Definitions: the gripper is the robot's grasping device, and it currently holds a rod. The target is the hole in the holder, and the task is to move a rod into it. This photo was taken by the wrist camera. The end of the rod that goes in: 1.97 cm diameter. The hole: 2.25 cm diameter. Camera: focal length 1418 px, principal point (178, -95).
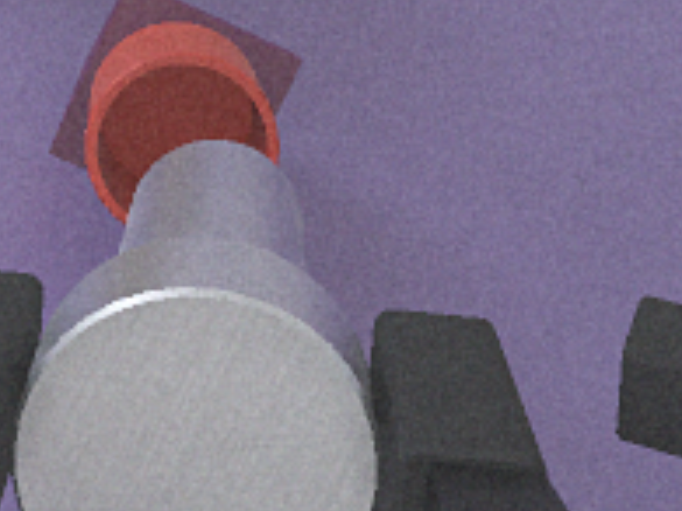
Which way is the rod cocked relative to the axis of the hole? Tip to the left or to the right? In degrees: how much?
right, 6°
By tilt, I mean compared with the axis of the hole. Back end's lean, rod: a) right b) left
b
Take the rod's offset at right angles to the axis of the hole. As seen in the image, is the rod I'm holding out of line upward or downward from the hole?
downward
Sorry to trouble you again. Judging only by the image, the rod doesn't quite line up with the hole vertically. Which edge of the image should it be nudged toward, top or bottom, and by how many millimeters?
Top, 2 mm
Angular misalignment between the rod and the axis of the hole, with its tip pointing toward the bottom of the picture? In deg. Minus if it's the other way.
-4
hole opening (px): (182, 148)
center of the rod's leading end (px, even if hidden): (215, 216)
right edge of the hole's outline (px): (267, 147)
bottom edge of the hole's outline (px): (182, 232)
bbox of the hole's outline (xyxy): [96, 64, 267, 232]
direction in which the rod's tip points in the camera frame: [0.06, -0.15, 0.99]
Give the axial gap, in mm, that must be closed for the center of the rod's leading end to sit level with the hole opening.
Unclear from nearly end-on: about 7 to 27 mm. A side view would settle it.
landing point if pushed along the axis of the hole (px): (204, 167)
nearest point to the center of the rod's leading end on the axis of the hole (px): (190, 196)
